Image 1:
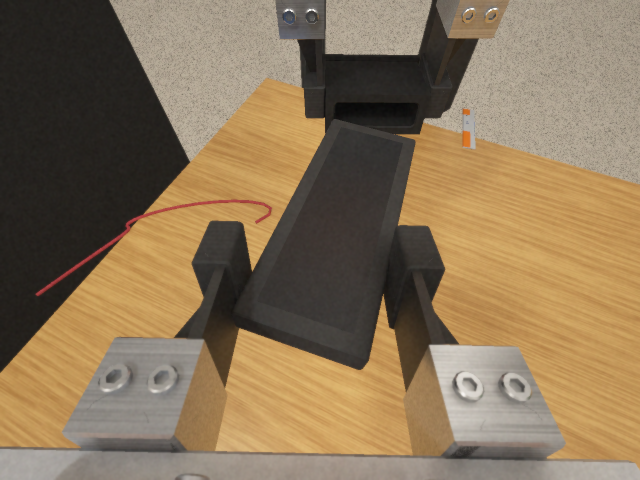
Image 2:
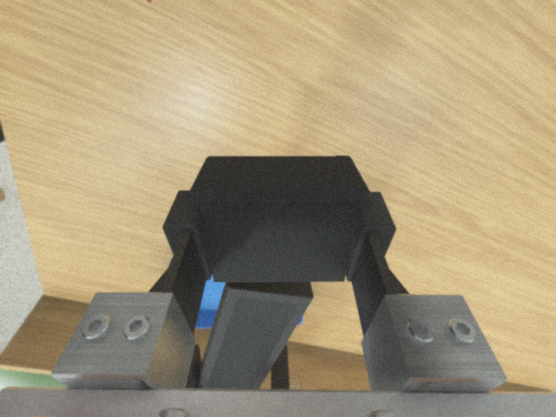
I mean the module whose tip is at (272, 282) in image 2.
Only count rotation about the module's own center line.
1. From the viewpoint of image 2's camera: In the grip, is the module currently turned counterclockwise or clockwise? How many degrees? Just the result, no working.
4° counterclockwise

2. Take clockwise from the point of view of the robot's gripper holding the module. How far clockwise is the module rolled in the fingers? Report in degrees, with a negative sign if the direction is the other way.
4

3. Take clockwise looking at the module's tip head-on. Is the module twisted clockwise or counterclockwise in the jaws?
Counterclockwise
